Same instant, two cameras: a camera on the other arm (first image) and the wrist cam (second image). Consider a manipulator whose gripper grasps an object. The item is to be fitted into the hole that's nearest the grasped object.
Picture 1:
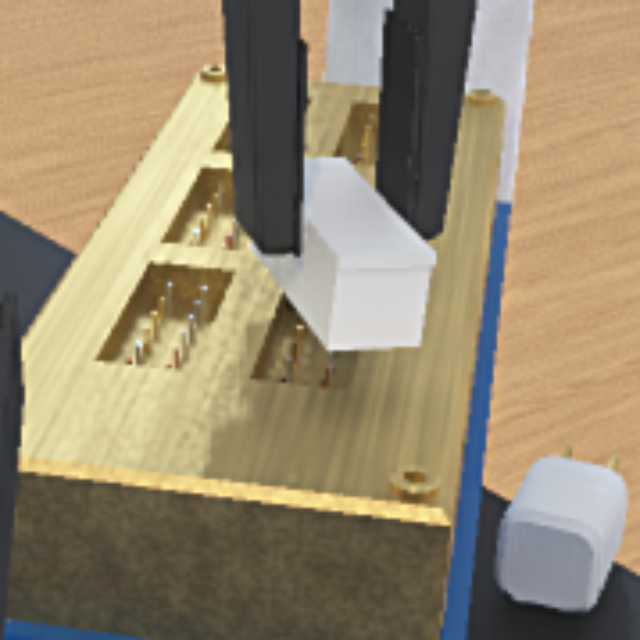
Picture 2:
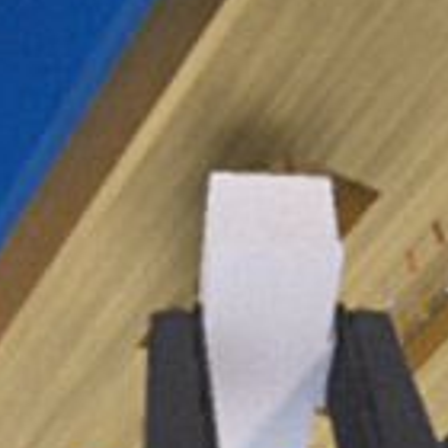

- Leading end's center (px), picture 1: (330, 296)
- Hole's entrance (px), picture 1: (316, 329)
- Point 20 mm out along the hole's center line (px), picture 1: (324, 213)
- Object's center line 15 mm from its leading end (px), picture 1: (341, 206)
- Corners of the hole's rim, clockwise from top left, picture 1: (288, 276), (377, 285), (349, 390), (249, 379)
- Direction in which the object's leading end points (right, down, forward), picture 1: [-0.08, 0.92, 0.39]
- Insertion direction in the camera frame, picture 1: [-0.03, 0.92, 0.40]
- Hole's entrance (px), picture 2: (252, 273)
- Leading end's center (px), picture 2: (254, 291)
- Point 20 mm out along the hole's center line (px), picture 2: (266, 377)
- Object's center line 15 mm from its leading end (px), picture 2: (259, 371)
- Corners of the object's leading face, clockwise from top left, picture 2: (211, 171), (329, 176), (292, 395), (189, 390)
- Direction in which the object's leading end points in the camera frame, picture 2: [0.07, -0.66, 0.74]
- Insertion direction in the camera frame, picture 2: [0.02, -0.67, 0.74]
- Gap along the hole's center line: 7 mm
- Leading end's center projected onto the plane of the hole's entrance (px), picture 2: (249, 255)
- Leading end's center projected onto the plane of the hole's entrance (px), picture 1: (327, 338)
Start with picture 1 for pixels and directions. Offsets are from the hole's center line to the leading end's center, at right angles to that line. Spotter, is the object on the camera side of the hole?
Yes
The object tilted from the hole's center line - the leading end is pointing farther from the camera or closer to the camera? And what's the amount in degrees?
Closer, 1°
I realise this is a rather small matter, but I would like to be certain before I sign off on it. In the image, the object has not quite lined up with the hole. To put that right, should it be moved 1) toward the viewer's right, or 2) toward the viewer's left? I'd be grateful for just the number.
2
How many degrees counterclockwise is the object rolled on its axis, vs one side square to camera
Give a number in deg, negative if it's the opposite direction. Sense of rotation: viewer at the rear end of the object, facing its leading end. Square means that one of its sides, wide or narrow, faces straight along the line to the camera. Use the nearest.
22
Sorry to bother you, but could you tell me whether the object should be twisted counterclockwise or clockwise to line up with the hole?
Clockwise
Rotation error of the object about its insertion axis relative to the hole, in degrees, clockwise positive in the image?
-26
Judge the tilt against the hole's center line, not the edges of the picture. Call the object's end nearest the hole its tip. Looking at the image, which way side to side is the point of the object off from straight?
Left
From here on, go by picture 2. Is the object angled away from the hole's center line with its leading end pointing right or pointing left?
Right
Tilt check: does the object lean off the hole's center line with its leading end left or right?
Right
